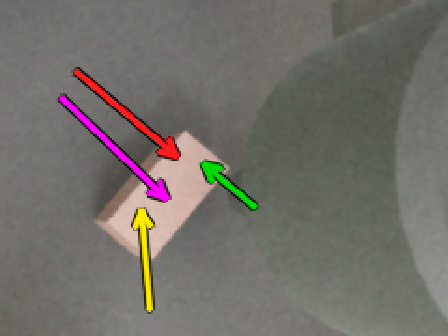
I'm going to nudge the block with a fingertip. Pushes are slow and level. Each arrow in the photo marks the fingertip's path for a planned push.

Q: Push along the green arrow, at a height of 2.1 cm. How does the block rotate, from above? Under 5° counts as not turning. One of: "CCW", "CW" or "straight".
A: CCW
